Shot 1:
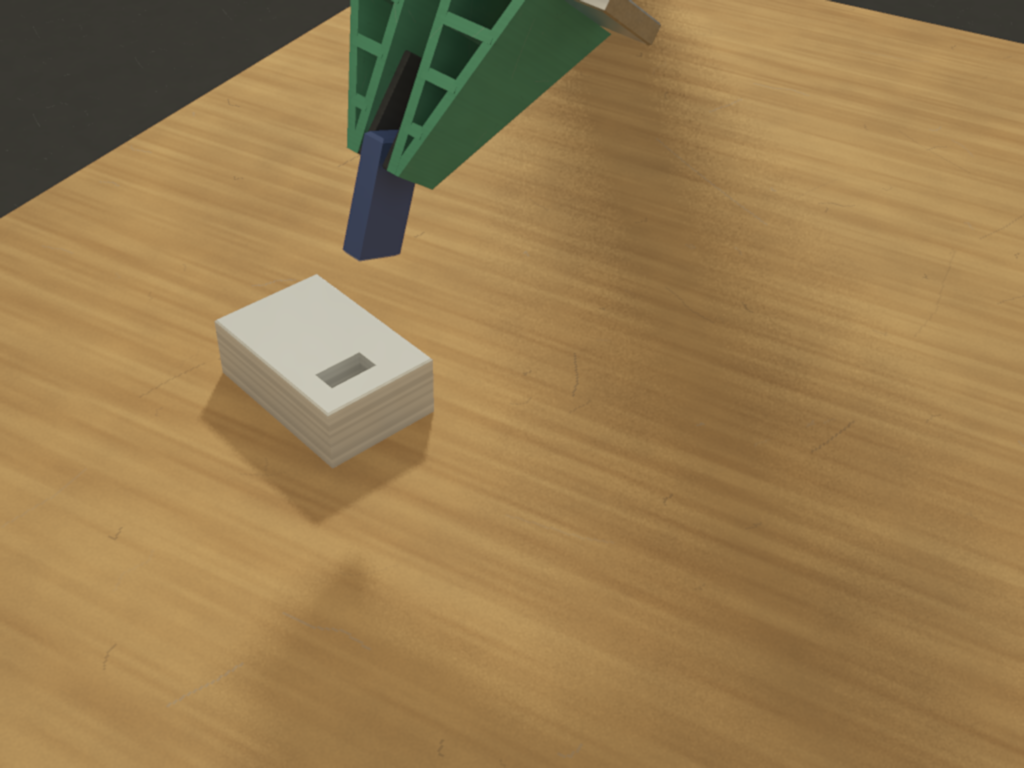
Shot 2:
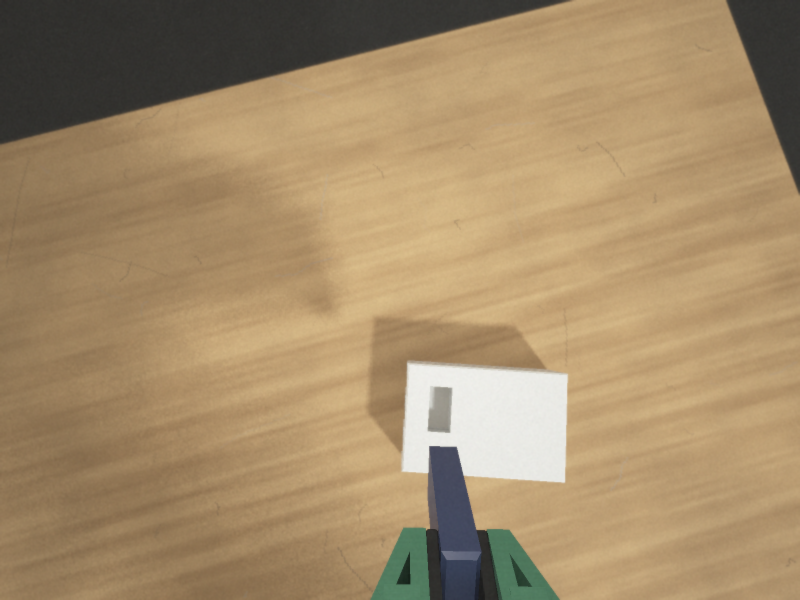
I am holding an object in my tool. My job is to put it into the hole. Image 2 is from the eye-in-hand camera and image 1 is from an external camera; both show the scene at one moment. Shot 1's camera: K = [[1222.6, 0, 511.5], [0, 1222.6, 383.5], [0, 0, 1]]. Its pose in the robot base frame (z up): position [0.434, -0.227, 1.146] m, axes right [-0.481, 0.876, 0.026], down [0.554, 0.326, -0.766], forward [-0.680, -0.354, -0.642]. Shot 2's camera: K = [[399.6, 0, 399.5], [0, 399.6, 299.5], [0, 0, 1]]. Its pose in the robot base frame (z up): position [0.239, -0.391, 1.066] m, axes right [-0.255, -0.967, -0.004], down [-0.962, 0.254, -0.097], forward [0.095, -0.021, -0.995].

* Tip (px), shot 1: [371, 254]
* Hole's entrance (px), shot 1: [345, 369]
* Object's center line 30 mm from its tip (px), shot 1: [391, 151]
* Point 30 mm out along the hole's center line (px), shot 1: [339, 286]
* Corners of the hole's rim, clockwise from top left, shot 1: [314, 374], [359, 352], [376, 365], [331, 388]
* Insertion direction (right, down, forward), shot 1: [-0.03, 0.77, 0.64]
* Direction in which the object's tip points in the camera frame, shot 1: [-0.24, 0.87, 0.44]
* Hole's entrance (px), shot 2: [440, 409]
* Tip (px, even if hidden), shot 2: [441, 469]
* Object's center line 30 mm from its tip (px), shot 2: [456, 567]
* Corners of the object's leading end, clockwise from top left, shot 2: [432, 447], [452, 447], [450, 492], [430, 491]
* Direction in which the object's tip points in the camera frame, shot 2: [0.01, -0.21, 0.98]
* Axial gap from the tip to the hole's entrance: 37.7 mm
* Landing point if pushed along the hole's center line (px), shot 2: [431, 435]
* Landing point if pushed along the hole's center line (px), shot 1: [377, 361]
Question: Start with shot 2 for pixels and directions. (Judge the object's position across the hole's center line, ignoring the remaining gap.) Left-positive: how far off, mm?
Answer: 3.3 mm
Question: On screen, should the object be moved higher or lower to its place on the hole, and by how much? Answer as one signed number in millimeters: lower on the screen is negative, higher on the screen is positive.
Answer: +9.3 mm
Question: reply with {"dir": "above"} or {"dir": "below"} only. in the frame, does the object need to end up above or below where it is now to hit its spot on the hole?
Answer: {"dir": "above"}
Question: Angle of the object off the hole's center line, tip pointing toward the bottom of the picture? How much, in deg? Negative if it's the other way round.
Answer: -18
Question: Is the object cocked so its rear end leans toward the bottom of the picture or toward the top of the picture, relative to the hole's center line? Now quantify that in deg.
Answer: Down, 18 degrees
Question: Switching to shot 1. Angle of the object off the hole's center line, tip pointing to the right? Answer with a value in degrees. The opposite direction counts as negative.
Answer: -14
